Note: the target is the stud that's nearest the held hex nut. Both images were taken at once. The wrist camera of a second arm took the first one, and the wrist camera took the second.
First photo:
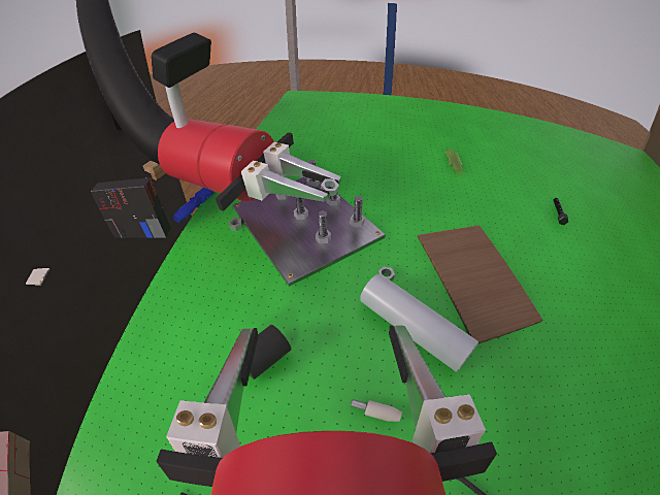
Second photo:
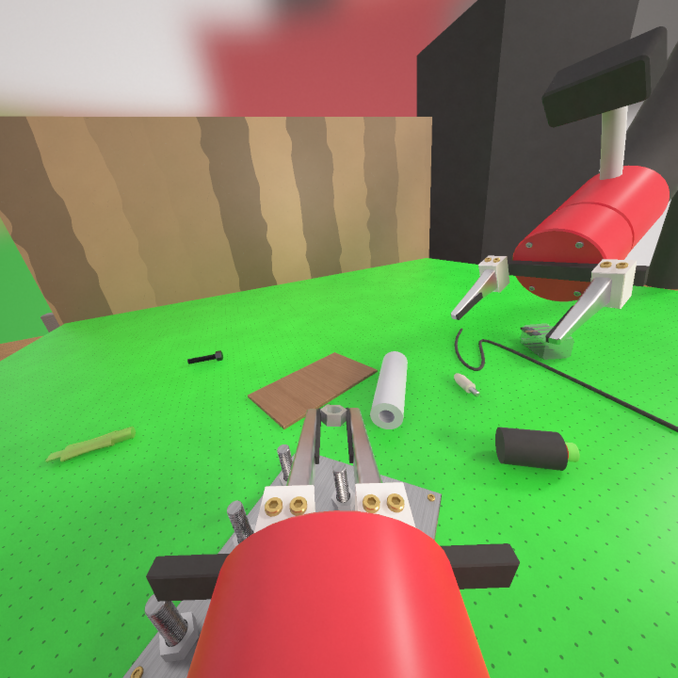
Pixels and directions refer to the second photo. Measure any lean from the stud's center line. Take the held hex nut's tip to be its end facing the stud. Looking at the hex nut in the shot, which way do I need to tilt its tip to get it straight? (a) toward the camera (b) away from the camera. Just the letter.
b
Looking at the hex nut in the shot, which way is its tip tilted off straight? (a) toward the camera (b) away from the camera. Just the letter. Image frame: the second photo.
a
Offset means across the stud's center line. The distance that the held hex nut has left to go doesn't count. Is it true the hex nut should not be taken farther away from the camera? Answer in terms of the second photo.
Yes
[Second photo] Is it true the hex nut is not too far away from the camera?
No
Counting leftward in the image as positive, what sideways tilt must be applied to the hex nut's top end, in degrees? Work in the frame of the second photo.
10°
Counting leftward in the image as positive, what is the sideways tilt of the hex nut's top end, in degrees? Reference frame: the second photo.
-10°
